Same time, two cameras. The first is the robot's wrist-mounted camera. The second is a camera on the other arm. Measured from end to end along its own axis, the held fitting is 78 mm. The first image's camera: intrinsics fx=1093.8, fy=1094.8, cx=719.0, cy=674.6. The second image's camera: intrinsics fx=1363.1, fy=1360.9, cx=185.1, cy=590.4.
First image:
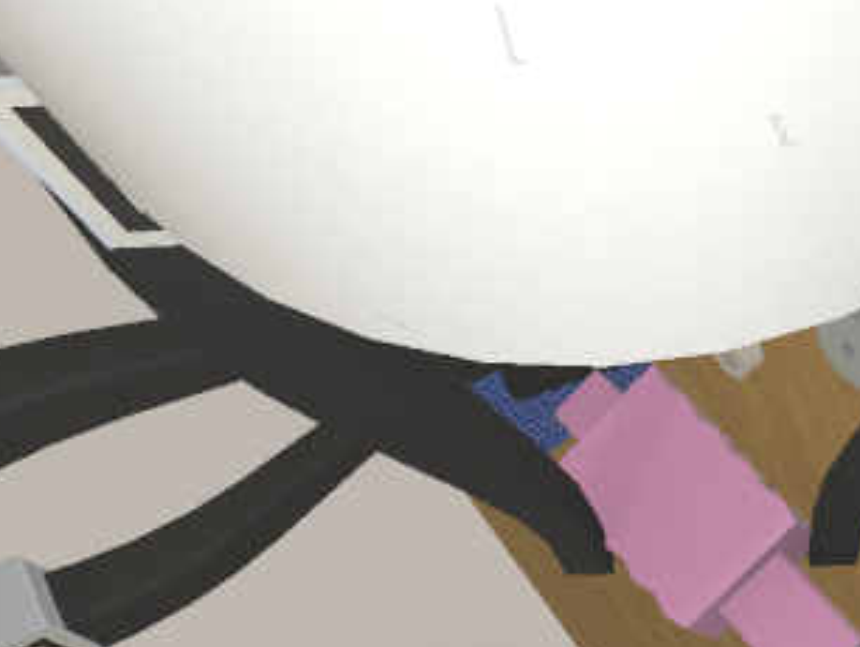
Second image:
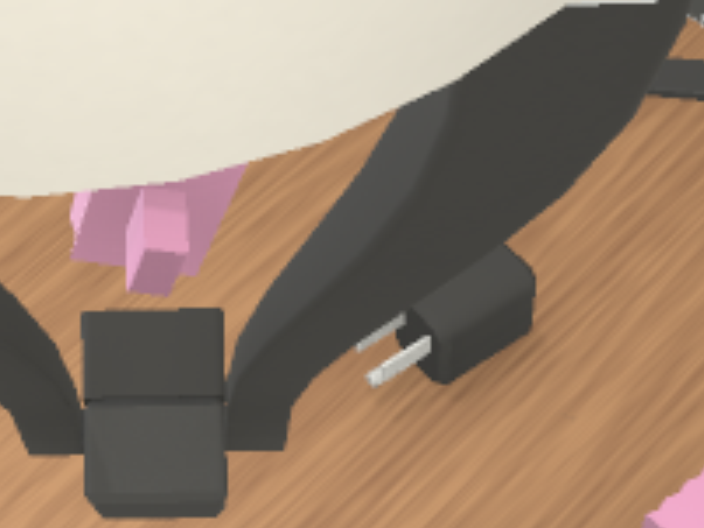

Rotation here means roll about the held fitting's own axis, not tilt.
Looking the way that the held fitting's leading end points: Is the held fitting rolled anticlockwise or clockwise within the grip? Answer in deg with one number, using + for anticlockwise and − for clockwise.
18

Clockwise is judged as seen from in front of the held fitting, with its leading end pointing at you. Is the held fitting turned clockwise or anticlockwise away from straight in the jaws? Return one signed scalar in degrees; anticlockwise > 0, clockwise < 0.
-18
